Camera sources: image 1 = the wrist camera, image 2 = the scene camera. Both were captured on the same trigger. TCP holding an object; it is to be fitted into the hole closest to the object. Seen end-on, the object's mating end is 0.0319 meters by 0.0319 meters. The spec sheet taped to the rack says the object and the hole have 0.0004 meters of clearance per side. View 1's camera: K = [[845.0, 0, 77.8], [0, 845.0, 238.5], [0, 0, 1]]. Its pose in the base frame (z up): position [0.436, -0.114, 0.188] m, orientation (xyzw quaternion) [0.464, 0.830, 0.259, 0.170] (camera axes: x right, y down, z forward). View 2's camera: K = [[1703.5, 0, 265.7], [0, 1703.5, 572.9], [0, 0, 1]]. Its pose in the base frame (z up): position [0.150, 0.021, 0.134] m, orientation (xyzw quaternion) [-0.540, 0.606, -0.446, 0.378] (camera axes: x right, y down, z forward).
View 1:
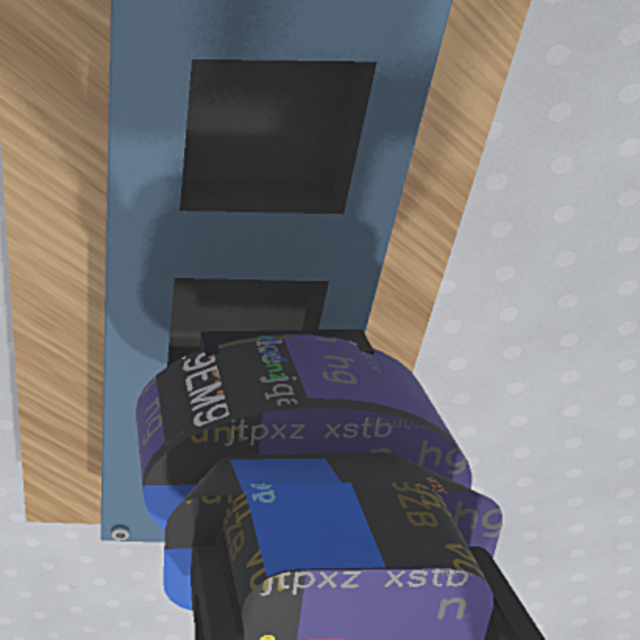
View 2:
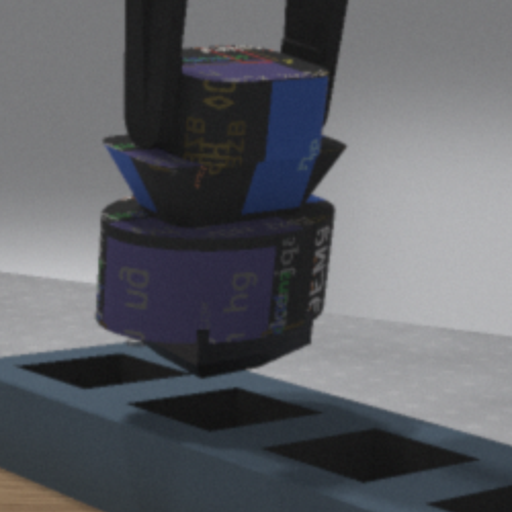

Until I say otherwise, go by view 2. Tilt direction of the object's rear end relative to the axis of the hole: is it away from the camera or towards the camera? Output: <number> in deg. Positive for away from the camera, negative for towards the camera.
-9

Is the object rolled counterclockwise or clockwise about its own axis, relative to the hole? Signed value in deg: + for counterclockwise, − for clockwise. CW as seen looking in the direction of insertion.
1

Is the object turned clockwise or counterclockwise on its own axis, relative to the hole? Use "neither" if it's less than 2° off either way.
neither

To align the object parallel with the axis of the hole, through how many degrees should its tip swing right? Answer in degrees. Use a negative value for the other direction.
4

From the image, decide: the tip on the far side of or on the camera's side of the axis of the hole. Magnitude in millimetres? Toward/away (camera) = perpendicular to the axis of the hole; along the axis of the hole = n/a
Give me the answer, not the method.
Camera's side, 1.7 mm

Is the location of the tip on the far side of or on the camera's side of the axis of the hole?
Camera's side

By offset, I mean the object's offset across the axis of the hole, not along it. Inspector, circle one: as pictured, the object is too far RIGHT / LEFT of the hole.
Left

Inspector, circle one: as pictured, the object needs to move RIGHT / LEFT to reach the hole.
Right

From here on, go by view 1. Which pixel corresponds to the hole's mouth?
[242, 336]

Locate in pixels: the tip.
[267, 375]

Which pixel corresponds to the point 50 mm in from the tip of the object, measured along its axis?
[330, 557]

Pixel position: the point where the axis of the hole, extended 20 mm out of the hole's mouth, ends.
[254, 403]

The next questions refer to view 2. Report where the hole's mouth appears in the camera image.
[224, 408]

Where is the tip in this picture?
[208, 361]

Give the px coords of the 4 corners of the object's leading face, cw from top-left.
[158, 354], [214, 344], [258, 367], [201, 379]

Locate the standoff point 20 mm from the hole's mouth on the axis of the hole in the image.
[225, 321]

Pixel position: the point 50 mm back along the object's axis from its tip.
[227, 140]

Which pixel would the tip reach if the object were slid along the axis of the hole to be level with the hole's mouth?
[207, 409]

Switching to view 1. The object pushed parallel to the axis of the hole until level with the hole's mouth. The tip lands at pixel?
[260, 340]
